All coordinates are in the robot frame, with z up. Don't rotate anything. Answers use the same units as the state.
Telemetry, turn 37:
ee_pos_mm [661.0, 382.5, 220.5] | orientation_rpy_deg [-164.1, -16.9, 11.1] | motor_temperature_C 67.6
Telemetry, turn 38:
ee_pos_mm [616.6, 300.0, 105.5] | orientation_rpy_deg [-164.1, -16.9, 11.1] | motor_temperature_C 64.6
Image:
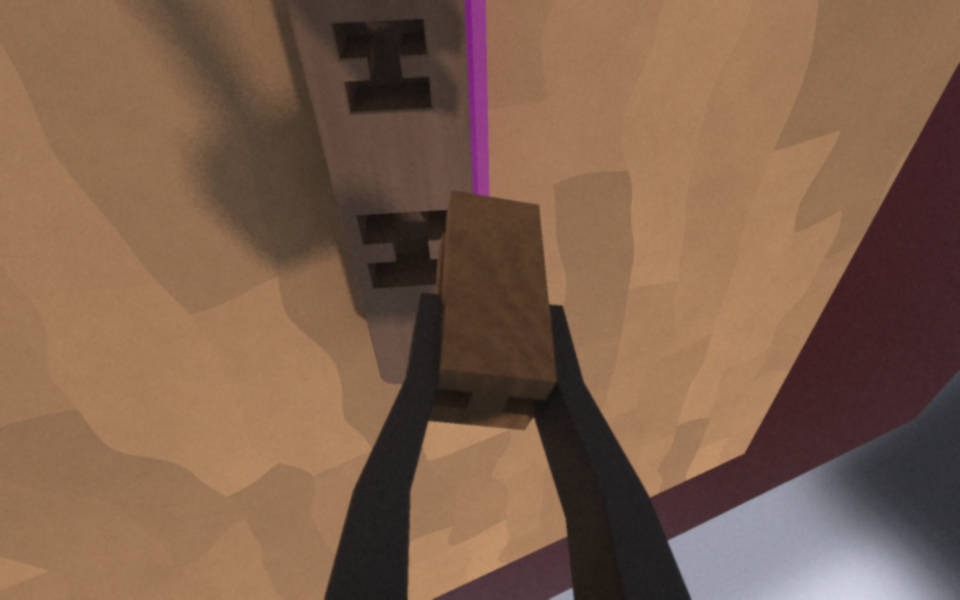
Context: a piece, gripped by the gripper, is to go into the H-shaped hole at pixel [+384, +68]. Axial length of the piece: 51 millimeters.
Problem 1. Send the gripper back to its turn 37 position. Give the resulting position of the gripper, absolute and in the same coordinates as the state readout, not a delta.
[661.0, 382.5, 220.5]
